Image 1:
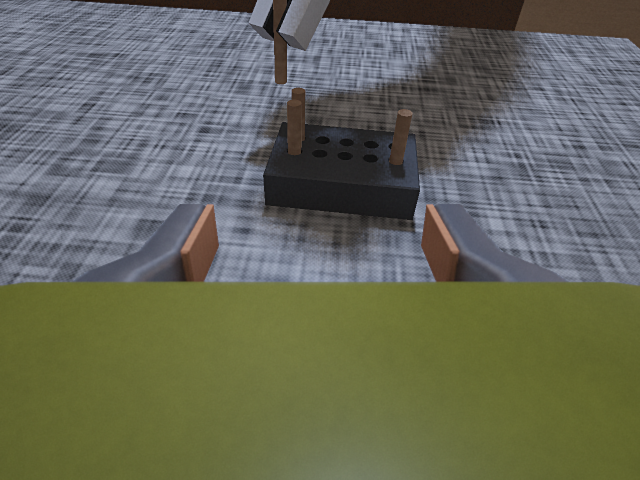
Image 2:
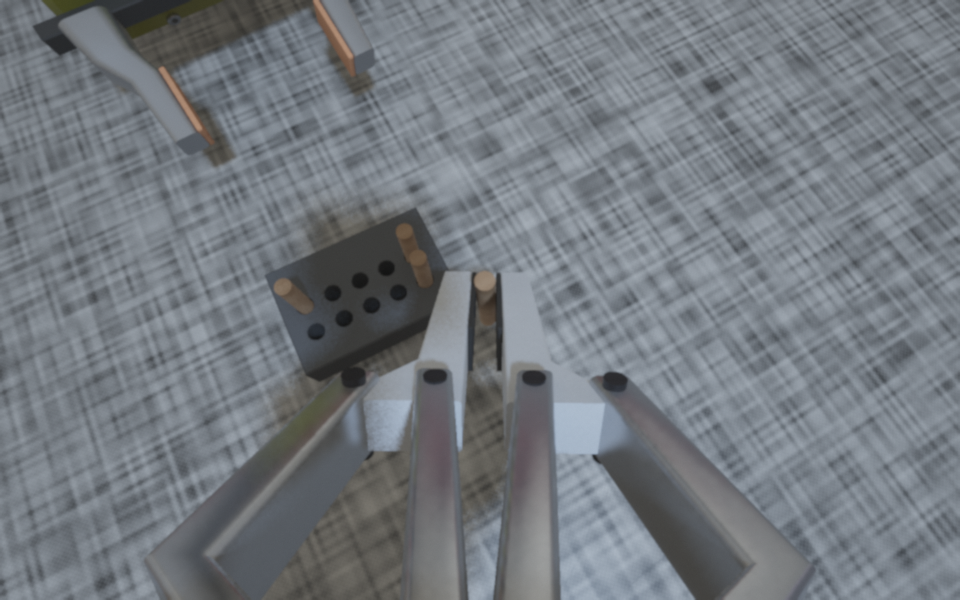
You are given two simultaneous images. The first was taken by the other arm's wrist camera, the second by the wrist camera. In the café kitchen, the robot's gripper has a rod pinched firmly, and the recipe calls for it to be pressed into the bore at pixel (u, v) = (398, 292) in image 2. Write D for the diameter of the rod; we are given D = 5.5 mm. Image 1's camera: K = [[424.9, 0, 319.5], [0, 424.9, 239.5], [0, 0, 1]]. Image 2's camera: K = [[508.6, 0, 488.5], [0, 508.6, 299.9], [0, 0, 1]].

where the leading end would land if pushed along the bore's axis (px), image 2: (487,327)
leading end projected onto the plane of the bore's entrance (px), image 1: (281,106)
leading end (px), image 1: (280,81)
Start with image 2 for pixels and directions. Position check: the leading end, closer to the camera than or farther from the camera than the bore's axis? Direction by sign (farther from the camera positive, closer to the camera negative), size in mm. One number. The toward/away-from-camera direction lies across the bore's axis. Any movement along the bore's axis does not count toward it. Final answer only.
-21.0
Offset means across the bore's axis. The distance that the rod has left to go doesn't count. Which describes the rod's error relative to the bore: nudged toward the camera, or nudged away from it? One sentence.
It's nudged toward the camera.
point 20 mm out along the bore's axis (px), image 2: (388,272)
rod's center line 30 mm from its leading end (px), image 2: (485,287)
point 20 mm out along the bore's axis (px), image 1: (324,95)
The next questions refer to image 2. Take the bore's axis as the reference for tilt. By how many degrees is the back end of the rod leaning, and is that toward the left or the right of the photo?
2°, toward the left.
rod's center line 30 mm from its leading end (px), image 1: (280,10)
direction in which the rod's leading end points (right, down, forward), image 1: [-0.06, 0.69, 0.72]
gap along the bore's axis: 12.4 mm
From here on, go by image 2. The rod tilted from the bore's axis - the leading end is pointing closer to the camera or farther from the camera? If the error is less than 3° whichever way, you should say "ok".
ok
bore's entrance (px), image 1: (322,139)
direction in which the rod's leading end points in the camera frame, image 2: [0.02, 0.31, 0.95]
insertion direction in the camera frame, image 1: [-0.03, 0.71, 0.70]
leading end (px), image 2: (488,317)
